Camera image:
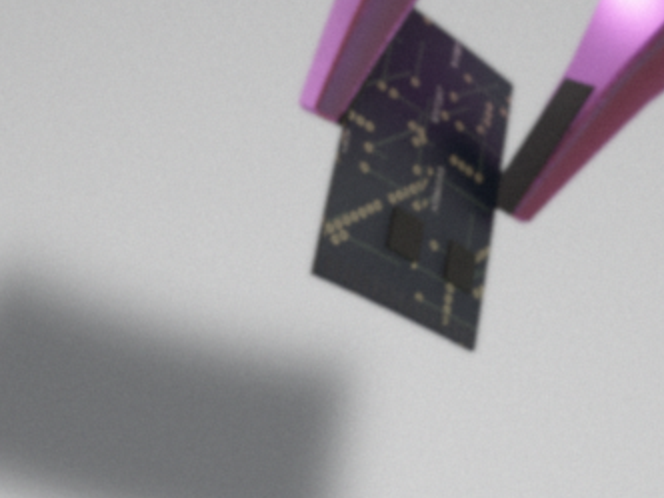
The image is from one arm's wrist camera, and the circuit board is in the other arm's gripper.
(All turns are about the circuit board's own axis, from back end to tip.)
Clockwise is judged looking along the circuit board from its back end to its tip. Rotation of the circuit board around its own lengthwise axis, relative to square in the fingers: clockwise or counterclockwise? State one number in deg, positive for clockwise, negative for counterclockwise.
-8
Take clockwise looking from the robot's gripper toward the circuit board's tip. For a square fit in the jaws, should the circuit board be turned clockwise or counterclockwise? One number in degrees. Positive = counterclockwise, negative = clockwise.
-8
